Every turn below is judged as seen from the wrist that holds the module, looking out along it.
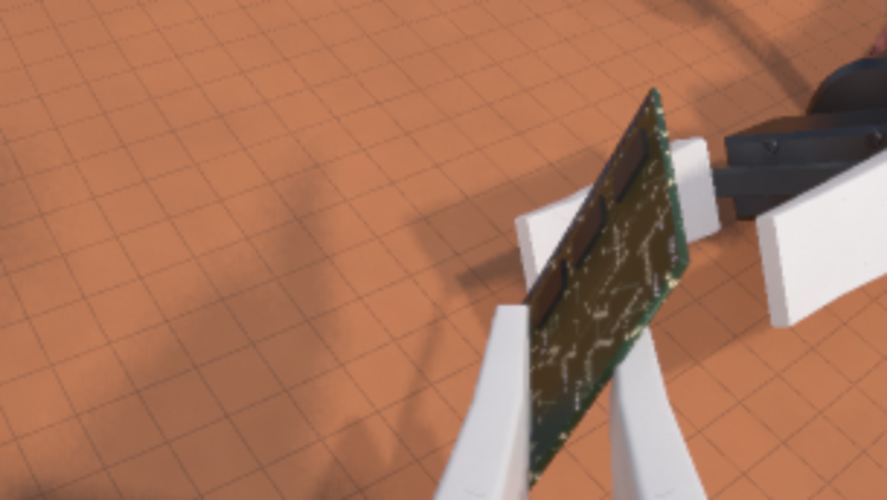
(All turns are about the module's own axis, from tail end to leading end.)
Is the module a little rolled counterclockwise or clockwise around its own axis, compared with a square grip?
Clockwise
